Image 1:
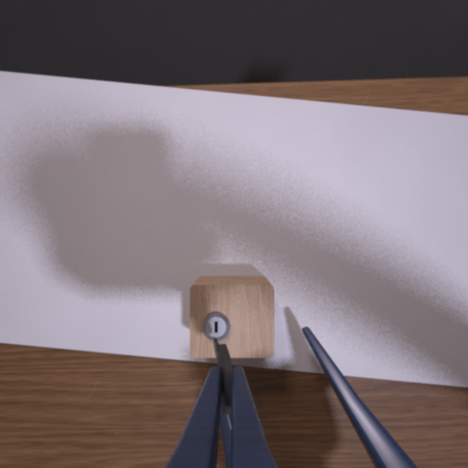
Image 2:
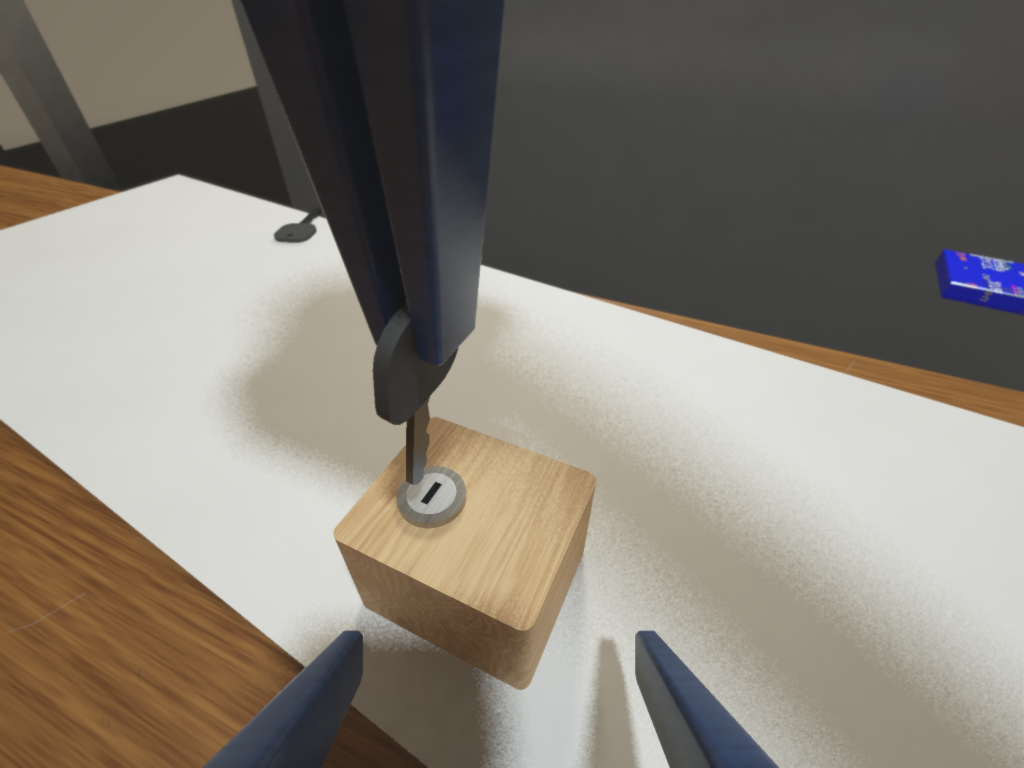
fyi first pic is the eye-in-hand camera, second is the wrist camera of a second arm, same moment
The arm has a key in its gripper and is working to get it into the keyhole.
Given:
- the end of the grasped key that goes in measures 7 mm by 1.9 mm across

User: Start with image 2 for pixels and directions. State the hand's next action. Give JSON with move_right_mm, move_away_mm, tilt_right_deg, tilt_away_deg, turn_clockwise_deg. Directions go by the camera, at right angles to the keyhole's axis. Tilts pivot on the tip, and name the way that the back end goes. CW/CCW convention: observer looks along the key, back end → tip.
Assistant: {"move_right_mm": 2.7, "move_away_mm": 2.8, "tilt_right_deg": -7, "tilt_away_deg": 7, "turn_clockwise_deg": 0}
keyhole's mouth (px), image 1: [216, 327]
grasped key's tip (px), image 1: [214, 339]
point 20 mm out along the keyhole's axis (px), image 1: [213, 339]
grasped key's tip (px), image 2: [417, 479]
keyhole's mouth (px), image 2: [431, 492]
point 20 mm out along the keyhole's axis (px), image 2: [422, 441]
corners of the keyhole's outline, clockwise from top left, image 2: [435, 481], [442, 484], [427, 504], [420, 501]
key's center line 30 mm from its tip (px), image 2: [420, 396]
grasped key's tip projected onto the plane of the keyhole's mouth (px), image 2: [422, 504]
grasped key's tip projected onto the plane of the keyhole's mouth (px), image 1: [215, 333]
